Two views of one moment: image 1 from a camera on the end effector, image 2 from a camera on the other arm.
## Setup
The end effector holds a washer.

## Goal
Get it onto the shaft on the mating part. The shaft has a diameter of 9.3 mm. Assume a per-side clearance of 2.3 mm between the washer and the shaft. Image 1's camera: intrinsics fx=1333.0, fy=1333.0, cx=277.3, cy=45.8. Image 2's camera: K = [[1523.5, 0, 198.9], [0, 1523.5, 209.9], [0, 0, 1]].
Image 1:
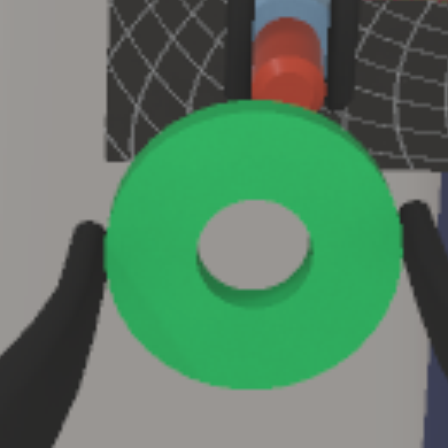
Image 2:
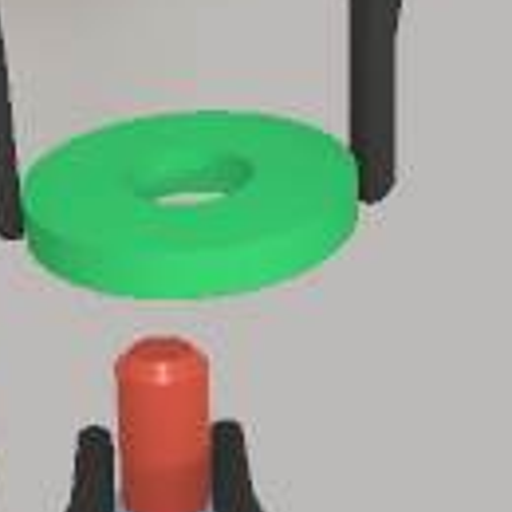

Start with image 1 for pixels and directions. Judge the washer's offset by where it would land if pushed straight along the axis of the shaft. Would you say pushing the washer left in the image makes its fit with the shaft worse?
Yes
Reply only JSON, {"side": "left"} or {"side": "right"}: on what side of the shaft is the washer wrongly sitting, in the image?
{"side": "left"}
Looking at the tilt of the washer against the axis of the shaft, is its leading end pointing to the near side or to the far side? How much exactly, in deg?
Far side, 6°
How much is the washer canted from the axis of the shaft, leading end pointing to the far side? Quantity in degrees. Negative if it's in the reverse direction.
6
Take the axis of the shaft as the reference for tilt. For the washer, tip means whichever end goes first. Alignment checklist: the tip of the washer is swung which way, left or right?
left
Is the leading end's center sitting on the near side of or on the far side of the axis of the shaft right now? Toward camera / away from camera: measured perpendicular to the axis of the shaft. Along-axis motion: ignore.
Far side
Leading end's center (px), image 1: [253, 237]
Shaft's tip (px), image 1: [288, 95]
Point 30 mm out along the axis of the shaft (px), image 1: [292, 204]
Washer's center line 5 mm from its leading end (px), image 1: [254, 253]
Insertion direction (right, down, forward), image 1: [0.00, -0.34, 0.94]
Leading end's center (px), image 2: [191, 220]
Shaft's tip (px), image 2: [161, 349]
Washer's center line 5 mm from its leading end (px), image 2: [188, 177]
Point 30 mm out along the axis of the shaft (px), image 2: [149, 51]
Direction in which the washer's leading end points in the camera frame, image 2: [0.07, 0.90, 0.43]
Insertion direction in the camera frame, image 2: [0.03, 0.94, 0.33]
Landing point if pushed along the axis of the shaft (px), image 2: [193, 286]
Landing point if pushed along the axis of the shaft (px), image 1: [253, 209]
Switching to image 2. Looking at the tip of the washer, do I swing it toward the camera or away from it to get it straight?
Toward
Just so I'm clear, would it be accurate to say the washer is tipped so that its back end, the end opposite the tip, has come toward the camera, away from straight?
Yes
